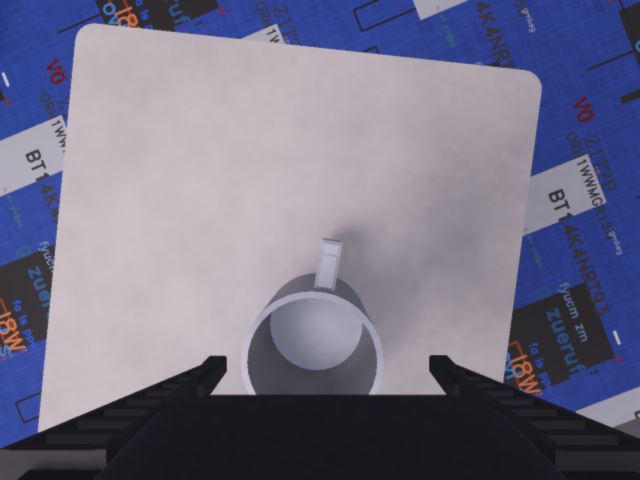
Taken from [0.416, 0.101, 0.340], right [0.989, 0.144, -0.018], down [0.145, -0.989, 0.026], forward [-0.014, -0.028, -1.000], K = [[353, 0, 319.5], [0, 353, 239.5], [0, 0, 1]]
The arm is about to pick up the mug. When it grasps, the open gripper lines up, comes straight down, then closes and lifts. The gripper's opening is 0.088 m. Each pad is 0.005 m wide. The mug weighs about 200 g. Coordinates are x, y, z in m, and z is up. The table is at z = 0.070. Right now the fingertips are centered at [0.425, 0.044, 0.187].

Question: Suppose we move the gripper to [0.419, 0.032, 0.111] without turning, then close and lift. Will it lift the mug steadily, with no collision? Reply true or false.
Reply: true

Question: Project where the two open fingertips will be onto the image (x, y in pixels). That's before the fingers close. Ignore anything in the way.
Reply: [247, 336] and [382, 336]
